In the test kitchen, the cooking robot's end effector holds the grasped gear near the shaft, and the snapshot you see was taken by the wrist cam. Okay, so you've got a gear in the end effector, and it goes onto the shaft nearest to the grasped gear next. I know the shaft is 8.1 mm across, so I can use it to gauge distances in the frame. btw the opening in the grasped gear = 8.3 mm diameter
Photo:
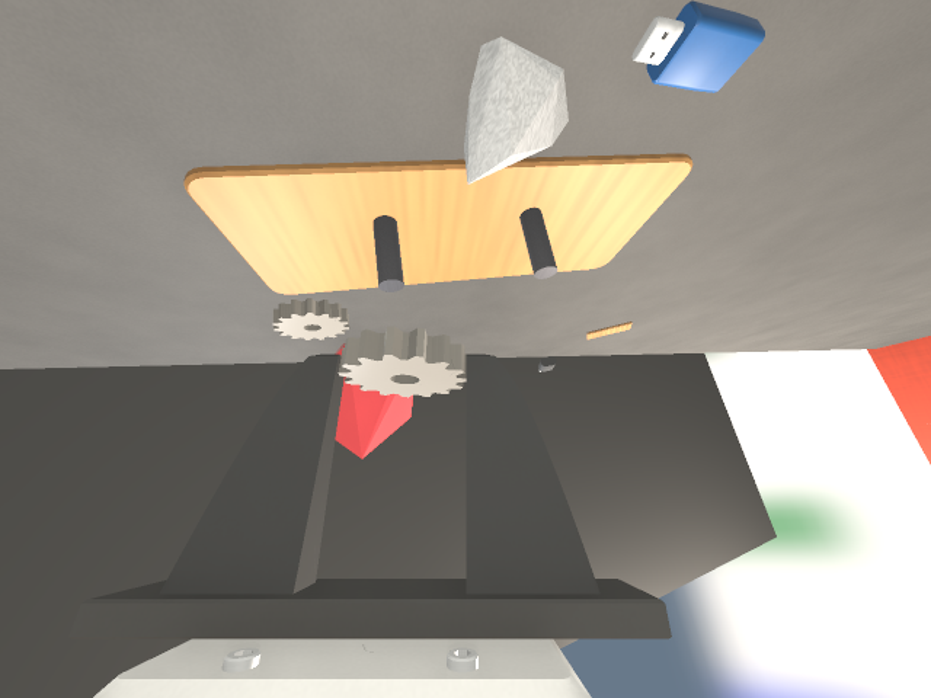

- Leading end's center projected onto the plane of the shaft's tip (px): [398, 283]
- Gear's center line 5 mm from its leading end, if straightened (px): [408, 371]
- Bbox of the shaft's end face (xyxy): [378, 279, 404, 292]
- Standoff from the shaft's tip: 24.0 mm
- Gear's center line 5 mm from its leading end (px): [405, 370]
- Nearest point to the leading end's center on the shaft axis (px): [398, 357]

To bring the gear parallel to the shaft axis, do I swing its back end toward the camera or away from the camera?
Away

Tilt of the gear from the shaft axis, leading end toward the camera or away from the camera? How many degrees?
5° away

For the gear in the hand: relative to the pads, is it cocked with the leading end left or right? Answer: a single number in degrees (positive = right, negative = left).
0
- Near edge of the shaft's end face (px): [390, 279]
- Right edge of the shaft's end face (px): [404, 285]

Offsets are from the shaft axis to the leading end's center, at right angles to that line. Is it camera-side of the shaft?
Yes.

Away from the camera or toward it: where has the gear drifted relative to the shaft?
Toward it
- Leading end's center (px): [406, 354]
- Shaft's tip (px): [391, 286]
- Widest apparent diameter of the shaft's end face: 26 px
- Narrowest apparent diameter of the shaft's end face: 12 px

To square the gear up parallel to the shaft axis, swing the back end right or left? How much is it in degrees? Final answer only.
10° right
